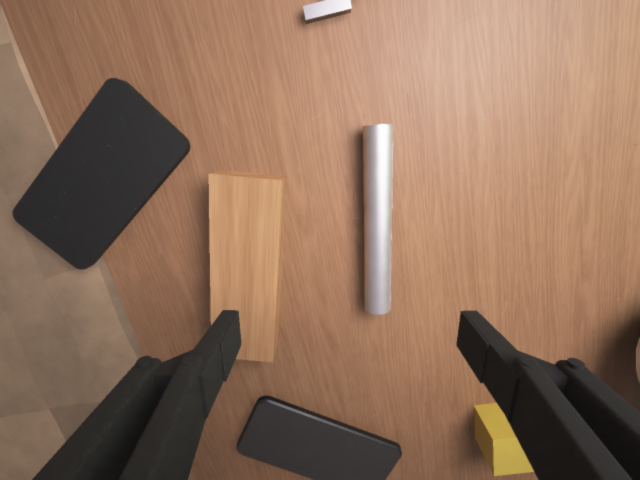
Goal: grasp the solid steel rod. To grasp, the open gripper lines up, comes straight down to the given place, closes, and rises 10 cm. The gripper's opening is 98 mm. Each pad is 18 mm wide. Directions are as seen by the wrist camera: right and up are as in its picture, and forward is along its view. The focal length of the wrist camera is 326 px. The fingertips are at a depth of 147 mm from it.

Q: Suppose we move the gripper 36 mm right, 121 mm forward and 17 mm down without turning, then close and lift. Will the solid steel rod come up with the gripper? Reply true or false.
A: false
